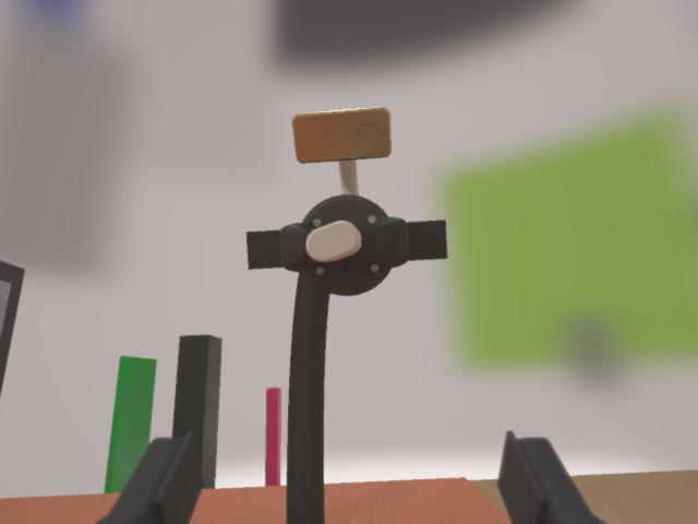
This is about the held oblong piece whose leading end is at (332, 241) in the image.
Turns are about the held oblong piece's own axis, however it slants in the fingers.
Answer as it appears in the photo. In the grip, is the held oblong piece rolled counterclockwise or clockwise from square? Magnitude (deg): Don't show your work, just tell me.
16.3° counterclockwise
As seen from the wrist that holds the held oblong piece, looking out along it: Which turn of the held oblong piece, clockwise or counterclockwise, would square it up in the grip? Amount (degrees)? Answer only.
16.3° counterclockwise
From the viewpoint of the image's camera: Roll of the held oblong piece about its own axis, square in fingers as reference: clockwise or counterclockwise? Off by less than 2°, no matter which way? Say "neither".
Counterclockwise
